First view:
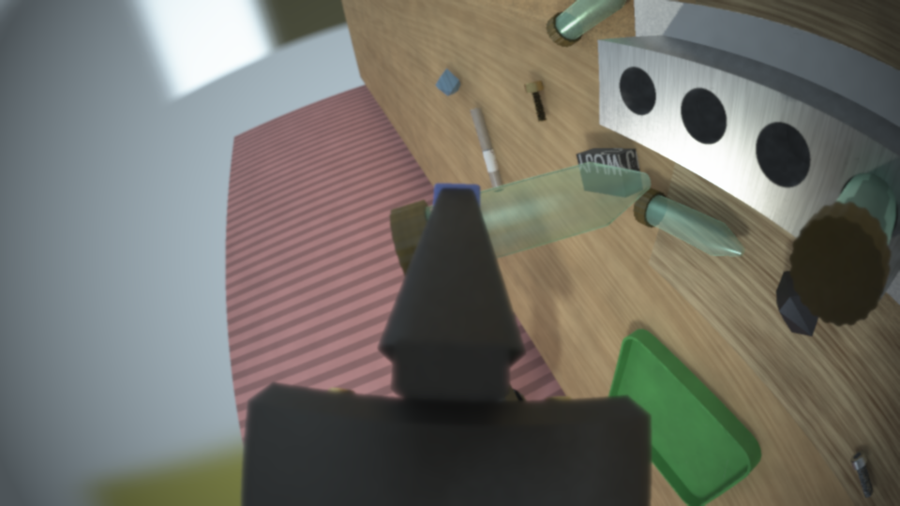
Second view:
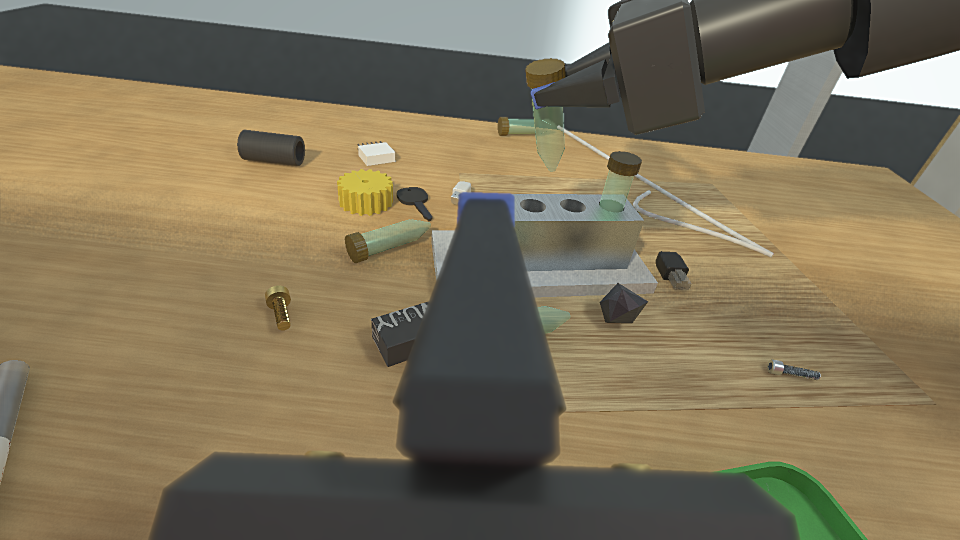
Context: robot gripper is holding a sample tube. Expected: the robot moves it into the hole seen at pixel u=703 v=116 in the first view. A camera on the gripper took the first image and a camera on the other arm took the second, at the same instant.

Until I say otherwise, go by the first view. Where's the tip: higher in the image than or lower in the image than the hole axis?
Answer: Lower
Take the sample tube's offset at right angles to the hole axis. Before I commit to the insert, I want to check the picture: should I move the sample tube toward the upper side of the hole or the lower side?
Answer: Move it toward the upper side in the picture.
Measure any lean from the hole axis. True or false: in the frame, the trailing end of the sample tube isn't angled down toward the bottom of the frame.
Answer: True
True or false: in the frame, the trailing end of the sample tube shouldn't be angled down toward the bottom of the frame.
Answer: False
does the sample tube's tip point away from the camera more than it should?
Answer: no
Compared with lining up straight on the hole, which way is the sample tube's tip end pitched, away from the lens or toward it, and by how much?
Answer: Toward the lens, 15°
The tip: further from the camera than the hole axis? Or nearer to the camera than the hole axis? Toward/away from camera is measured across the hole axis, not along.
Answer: Further
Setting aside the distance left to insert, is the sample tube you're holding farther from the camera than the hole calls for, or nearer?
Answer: Farther
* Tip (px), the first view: [646, 180]
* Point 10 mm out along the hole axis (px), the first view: [687, 121]
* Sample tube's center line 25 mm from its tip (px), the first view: [568, 202]
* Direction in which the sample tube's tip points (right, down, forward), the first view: [0.96, -0.28, -0.08]
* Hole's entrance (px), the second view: [533, 205]
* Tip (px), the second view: [552, 170]
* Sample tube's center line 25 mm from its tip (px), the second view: [549, 137]
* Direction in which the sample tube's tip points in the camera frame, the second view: [0.17, 0.71, 0.68]
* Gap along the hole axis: 34.6 mm
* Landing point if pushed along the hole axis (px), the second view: [543, 214]
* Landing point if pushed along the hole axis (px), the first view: [708, 153]
